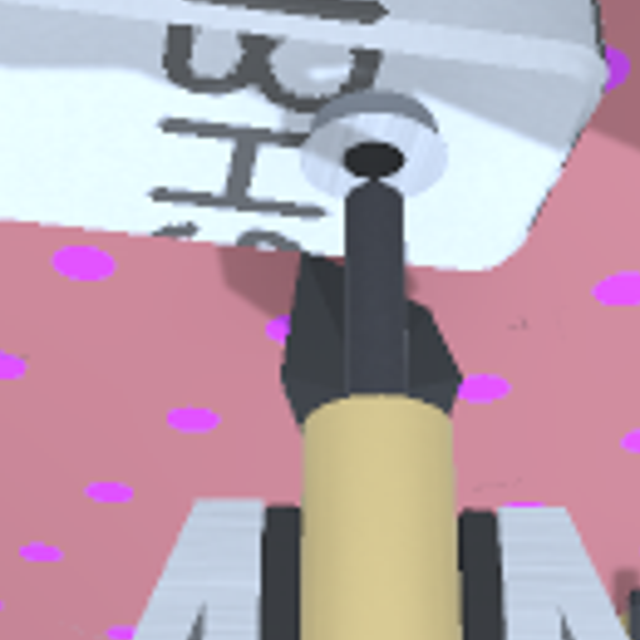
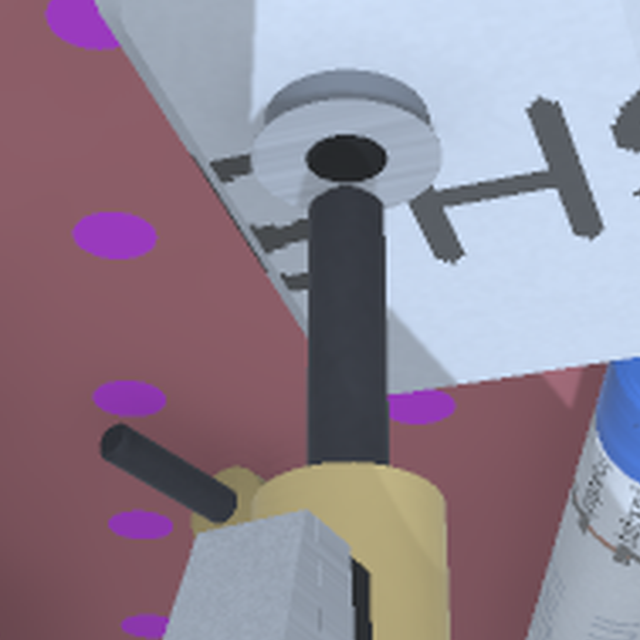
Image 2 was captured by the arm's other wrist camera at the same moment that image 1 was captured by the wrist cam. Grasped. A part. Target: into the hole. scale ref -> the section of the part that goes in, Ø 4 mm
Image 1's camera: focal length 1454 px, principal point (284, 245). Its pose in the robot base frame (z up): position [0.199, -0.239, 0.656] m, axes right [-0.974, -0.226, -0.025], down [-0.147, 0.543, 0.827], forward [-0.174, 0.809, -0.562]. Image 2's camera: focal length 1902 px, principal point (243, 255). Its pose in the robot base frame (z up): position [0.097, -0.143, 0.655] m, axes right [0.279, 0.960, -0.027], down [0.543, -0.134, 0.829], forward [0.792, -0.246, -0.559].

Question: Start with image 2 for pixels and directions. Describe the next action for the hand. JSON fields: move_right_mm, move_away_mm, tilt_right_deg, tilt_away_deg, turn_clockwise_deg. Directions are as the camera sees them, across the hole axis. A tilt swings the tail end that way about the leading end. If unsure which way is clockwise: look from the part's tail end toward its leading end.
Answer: {"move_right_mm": 0.0, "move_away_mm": 0.0, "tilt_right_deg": 0, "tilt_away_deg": 0, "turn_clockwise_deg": 0}
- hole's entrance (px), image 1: (373, 160)
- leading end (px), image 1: (374, 192)
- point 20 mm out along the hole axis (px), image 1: (376, 418)
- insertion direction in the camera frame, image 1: [0.02, -0.83, 0.56]
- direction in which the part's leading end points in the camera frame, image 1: [0.02, -0.83, 0.56]
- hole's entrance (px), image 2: (346, 158)
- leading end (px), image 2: (346, 201)
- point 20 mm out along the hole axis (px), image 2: (347, 493)
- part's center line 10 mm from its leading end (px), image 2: (347, 363)
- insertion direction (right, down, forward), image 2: [0.03, -0.83, 0.56]
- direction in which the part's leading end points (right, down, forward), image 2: [0.03, -0.83, 0.56]
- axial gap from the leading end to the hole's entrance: 0.0028 m
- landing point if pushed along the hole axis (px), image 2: (346, 158)
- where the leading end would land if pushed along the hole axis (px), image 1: (373, 160)
